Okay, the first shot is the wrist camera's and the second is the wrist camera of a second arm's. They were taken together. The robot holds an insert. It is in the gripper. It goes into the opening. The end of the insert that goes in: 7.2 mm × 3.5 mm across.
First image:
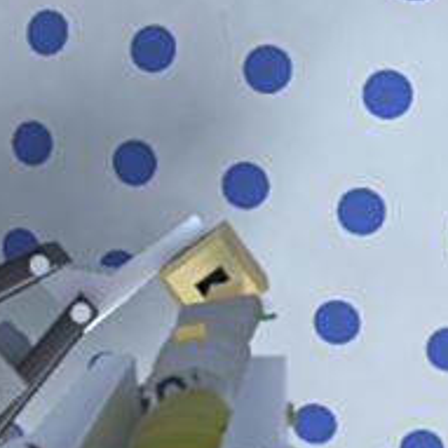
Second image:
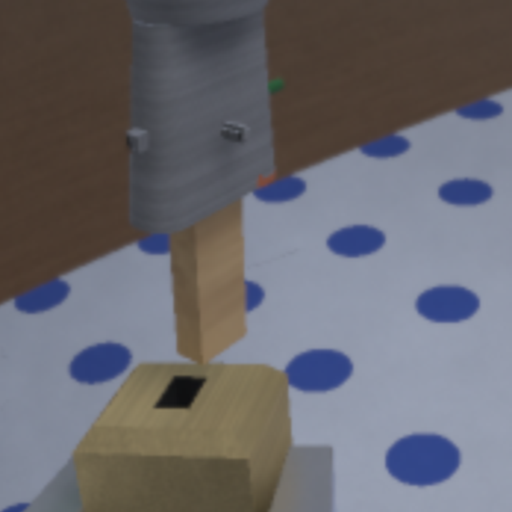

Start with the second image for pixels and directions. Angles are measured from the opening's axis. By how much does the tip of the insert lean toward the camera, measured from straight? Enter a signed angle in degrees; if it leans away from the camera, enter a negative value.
-9°

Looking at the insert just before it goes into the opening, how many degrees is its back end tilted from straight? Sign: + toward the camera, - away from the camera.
+9°

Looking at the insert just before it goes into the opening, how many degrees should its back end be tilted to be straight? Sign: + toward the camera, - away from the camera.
-9°

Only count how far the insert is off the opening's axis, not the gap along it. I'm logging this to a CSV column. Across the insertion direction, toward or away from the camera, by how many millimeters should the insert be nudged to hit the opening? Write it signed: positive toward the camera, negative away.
1.2

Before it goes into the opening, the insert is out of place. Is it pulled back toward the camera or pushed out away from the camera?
Pushed out

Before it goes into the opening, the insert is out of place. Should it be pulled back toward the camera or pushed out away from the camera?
Pulled back

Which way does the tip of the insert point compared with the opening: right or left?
Left

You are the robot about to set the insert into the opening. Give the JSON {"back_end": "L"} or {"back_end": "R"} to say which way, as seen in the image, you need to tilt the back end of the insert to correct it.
{"back_end": "L"}

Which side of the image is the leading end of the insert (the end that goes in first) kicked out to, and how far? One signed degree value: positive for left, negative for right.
2°

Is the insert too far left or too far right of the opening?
right

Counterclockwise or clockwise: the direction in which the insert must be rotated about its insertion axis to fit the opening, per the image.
counterclockwise

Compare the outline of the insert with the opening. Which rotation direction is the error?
Clockwise

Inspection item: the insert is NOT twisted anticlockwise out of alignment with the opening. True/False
True
